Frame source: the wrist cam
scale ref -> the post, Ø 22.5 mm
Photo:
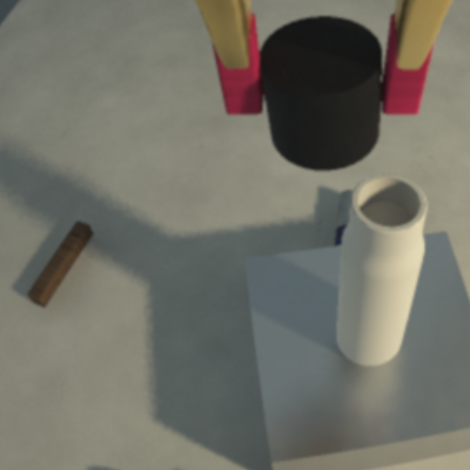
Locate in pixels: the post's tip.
(389, 201)
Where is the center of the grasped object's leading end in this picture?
(325, 129)
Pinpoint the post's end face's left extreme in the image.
(352, 198)
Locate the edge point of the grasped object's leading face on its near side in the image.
(320, 171)
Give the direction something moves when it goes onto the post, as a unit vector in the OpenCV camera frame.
[0.00, 0.58, 0.82]
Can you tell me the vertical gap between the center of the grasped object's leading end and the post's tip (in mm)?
29.2 mm
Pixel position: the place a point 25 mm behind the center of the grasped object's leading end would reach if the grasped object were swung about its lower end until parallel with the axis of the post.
(326, 51)
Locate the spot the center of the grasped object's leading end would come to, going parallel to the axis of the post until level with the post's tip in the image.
(324, 201)
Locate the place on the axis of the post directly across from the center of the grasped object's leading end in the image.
(399, 129)
